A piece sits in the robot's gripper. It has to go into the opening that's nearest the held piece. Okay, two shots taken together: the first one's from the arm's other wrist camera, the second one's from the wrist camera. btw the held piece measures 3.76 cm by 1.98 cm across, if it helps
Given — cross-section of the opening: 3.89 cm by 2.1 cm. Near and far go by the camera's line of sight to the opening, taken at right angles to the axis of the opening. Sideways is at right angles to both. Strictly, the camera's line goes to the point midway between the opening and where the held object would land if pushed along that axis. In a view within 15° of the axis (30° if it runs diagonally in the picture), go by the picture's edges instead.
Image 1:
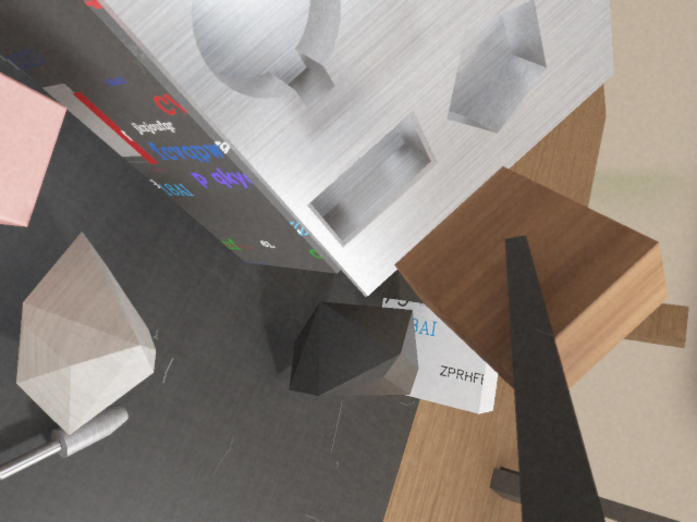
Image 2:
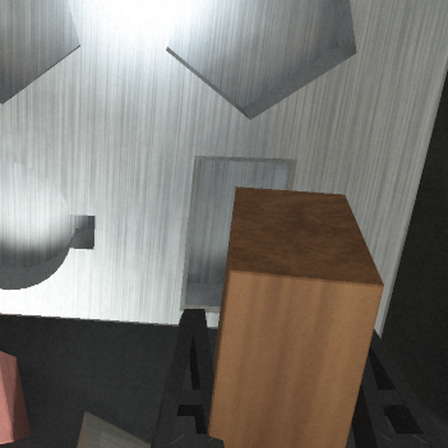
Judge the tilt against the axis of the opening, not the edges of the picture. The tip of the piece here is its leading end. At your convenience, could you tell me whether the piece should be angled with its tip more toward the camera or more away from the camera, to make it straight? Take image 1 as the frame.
Toward

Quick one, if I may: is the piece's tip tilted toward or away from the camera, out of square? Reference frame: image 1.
Away

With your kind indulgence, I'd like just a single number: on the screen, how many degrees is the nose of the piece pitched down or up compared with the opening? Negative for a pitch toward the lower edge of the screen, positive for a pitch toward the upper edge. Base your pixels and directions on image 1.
-2°

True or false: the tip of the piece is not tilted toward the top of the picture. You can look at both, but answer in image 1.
True

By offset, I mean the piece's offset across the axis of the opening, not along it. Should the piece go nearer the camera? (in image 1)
Yes

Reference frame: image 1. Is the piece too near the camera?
No

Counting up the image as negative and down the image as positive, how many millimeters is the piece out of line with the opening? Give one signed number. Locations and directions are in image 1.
-3 mm
